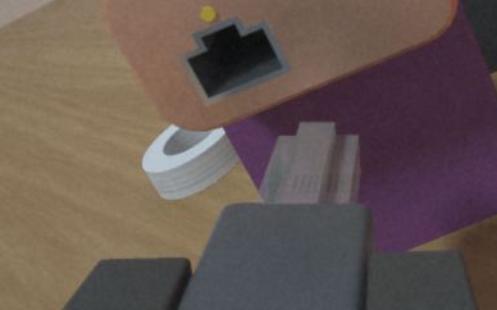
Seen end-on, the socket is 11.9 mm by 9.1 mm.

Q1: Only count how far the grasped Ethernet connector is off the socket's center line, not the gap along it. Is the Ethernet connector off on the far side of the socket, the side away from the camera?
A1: Yes
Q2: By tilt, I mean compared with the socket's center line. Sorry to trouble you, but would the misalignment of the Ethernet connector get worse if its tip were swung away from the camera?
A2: No
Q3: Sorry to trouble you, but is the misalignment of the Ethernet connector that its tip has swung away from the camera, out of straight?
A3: No
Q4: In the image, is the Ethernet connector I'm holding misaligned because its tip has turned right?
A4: Yes
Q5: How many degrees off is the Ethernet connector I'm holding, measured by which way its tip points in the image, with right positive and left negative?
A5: 4.9°
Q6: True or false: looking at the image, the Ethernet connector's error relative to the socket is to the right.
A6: True
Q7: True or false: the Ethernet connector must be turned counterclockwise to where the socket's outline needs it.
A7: True
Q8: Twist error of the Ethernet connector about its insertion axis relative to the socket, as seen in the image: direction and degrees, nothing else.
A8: clockwise 20.2°
